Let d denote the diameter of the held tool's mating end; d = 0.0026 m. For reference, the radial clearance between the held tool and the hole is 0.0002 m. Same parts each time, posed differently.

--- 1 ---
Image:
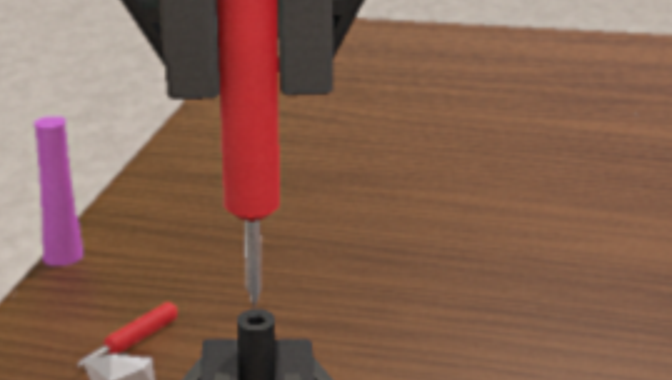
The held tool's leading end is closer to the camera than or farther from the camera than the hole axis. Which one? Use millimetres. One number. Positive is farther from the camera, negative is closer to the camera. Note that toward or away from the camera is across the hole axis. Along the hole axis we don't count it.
-4
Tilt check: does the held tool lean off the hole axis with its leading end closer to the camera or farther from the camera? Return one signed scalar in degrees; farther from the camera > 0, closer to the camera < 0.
0.0
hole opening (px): (256, 319)
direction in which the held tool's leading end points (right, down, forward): [0.03, 0.93, 0.36]

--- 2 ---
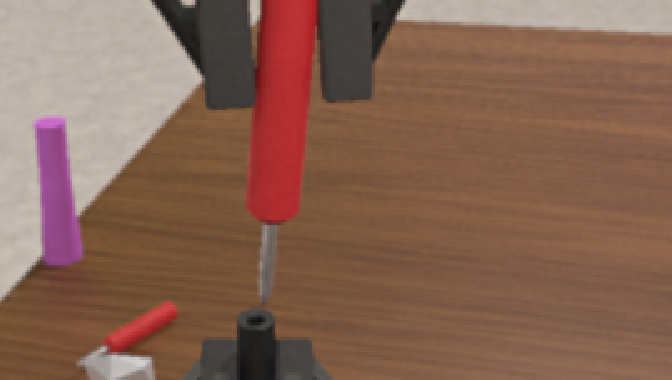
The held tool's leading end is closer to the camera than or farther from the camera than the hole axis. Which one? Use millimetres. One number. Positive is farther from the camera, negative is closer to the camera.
3
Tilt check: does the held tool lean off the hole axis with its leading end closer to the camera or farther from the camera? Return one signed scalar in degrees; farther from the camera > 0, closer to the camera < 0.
0.2
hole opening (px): (256, 319)
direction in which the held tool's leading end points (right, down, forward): [-0.06, 0.93, 0.37]

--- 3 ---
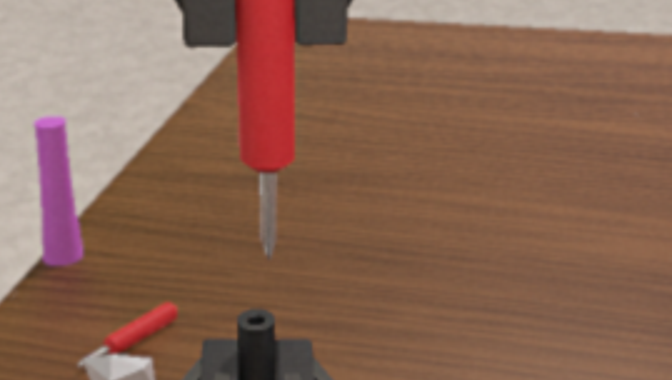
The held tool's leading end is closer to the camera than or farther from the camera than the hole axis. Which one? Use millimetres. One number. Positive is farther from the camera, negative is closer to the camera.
1
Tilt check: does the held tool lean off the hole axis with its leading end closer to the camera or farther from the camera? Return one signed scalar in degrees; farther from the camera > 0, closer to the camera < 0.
0.9
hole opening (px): (256, 319)
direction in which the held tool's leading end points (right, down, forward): [0.03, 0.93, 0.38]

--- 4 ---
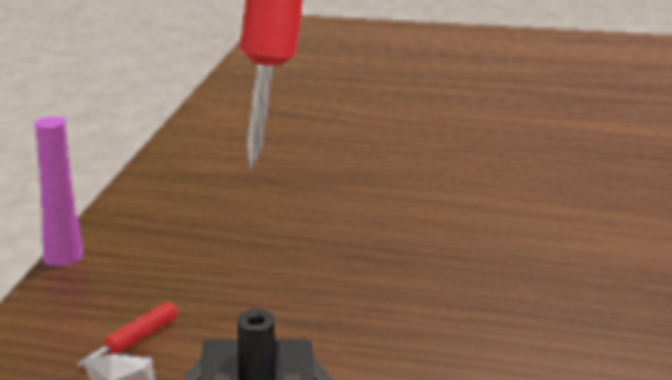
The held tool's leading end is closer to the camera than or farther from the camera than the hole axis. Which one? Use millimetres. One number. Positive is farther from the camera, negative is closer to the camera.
-1
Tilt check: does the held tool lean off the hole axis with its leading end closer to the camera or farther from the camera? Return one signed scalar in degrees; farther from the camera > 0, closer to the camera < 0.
-8.6
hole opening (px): (256, 319)
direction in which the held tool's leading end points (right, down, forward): [-0.12, 0.97, 0.22]
